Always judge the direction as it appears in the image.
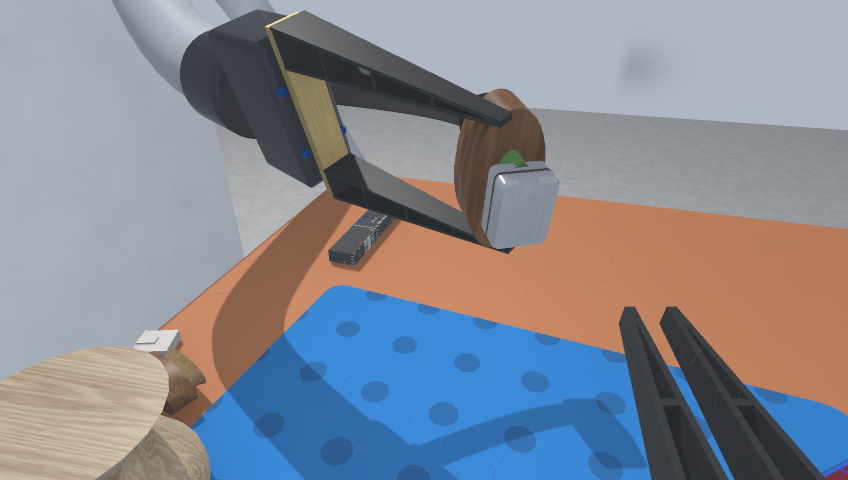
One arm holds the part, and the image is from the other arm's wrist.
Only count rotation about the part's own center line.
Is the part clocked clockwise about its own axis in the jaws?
Yes
